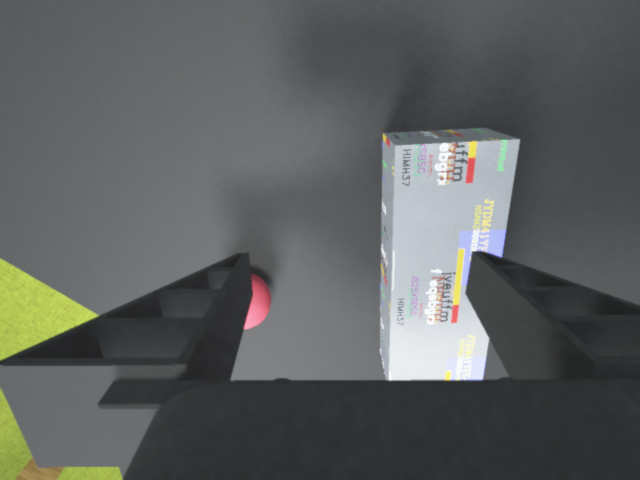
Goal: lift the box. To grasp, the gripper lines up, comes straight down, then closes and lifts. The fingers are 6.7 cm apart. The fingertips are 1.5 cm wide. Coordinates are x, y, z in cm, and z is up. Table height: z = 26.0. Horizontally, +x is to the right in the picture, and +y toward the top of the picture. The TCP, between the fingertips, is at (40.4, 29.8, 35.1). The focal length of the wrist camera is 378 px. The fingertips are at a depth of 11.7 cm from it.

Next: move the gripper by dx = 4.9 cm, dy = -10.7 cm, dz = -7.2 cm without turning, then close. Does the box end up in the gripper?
Yes.

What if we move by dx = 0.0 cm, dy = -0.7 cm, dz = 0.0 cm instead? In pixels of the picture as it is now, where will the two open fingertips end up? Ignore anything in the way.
(252, 292) and (465, 291)

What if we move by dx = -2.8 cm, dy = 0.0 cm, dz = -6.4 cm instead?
(216, 207) and (360, 205)

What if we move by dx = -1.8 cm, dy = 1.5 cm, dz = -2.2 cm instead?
(208, 206) and (401, 204)

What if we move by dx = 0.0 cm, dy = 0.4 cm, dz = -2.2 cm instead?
(261, 235) and (448, 233)

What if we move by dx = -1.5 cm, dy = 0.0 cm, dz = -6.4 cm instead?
(243, 207) and (387, 206)

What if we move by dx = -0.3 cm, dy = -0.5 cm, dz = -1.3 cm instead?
(249, 267) and (444, 266)
